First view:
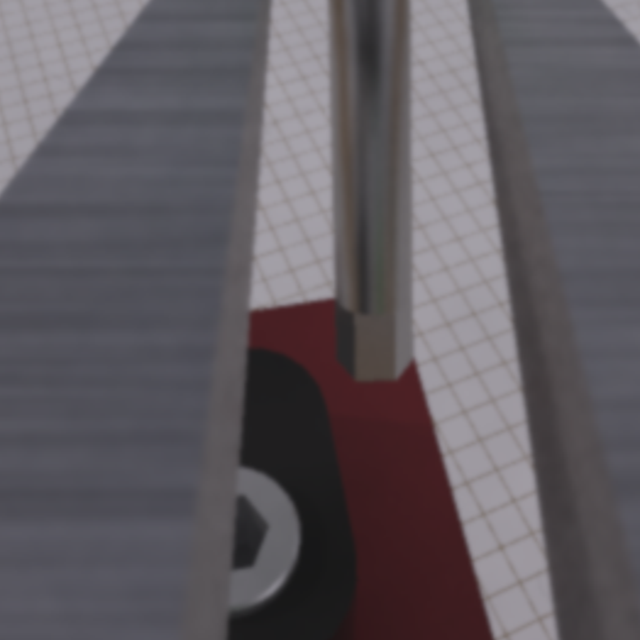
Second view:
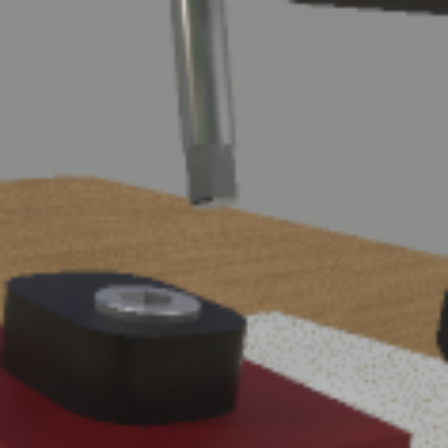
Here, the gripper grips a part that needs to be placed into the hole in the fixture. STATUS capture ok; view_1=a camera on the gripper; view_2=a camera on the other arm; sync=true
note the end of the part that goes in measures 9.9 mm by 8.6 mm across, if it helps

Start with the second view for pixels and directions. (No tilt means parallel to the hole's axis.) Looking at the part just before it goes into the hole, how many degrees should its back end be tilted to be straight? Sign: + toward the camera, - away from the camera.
+18°

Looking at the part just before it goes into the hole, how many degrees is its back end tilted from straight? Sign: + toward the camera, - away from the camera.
-18°

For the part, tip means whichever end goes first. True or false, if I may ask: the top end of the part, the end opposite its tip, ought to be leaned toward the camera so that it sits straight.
True

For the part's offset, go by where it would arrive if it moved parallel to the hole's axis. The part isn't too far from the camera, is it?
Yes, it is.

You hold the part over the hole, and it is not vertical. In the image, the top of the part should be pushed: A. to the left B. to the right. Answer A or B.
B

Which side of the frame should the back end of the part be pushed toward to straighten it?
Right

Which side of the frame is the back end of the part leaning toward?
Left

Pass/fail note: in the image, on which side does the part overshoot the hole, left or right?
Right

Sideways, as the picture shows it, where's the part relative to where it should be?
Too far right

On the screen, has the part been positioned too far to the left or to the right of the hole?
It has been positioned too far to the right.
